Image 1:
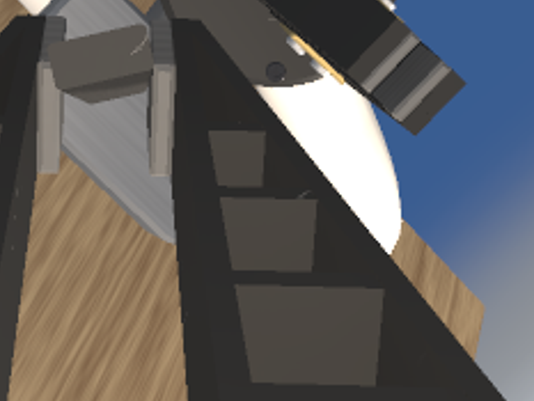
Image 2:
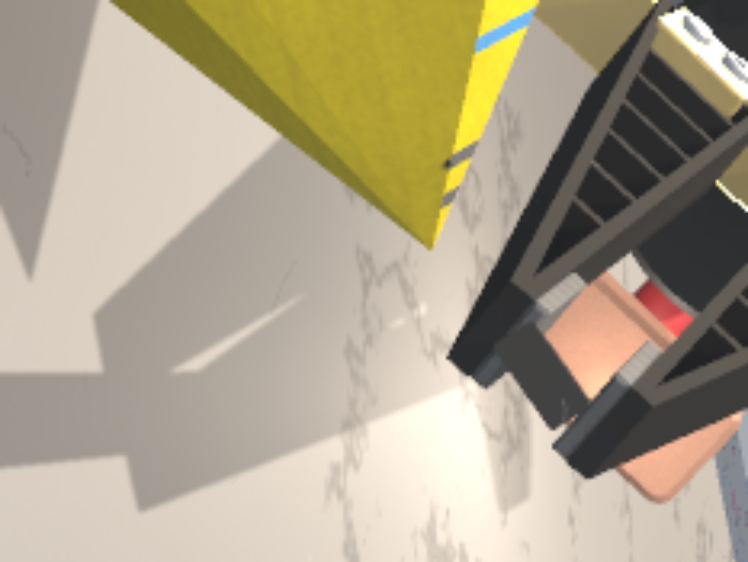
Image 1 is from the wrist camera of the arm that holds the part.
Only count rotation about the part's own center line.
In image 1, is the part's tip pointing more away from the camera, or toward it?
Away
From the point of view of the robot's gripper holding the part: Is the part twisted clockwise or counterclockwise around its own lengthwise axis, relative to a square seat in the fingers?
Counterclockwise
